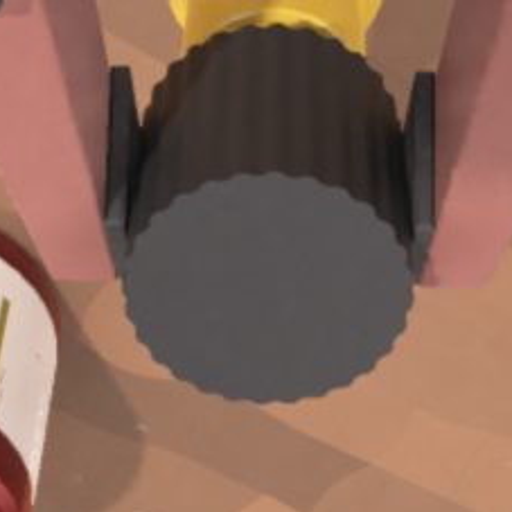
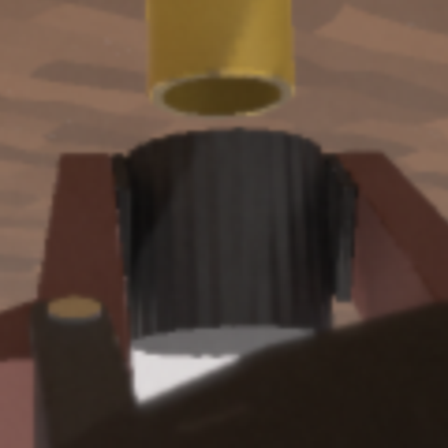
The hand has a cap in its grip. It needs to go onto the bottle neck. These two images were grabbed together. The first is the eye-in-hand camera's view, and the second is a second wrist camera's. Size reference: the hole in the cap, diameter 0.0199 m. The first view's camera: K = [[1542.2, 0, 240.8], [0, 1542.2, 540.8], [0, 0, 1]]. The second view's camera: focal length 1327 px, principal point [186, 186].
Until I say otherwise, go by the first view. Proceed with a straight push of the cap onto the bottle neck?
Yes. It's lined up and straight, so push it straight on.
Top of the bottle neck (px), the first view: [272, 97]
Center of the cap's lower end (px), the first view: [271, 143]
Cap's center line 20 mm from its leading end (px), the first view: [268, 267]
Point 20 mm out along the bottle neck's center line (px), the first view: [270, 212]
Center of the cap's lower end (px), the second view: [223, 157]
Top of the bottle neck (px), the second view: [221, 96]
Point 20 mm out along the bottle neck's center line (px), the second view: [227, 245]
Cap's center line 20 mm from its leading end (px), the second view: [229, 310]
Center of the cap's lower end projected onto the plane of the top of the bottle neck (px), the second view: [221, 96]
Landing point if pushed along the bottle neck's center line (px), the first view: [271, 97]
